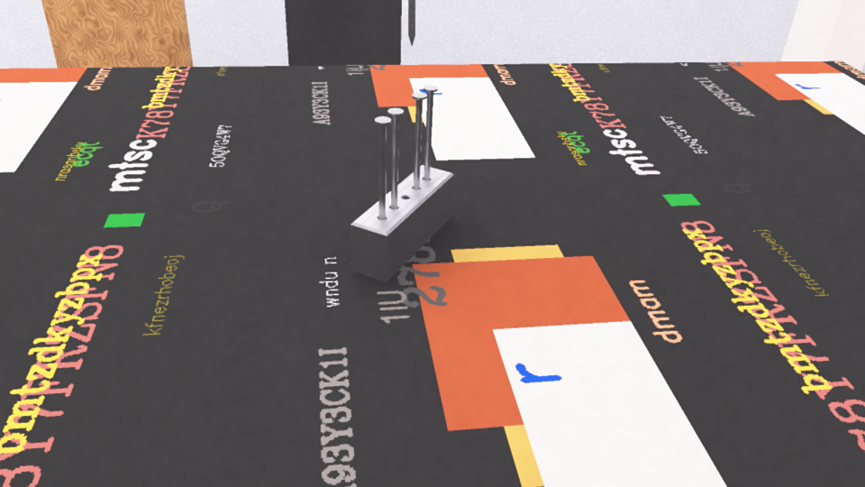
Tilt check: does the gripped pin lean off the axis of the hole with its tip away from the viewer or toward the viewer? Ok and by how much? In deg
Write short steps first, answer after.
Tip at [411, 45]
10 mm back along its center line: [411, 20]
If it were straight, that would be at [412, 19]
The difference has a component of 0.2 px toward the viewer
At about 0.76 px/mm, that's 0.2 / 0.76 = 0.3 mm
Its rear end leans asin(0.3 / 10) = 2° that way, so its tip points away from the viewer
Final answer: 2° away
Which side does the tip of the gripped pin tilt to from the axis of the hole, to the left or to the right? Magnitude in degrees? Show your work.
Tip at [411, 45]
10 mm back along its center line: [411, 20]
If it were straight, that would be at [412, 19]
The difference has a component of 0.7 px to the left
At about 2.64 px/mm, that's 0.7 / 2.64 = 0.3 mm
Its rear end leans asin(0.3 / 10) = 2° that way, so its tip points to the right
Final answer: 2° right
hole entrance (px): [405, 196]
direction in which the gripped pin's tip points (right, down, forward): [-0.01, 0.83, 0.56]
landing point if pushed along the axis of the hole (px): [407, 198]
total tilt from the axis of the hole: 2°
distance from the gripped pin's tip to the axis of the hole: 1.9 mm
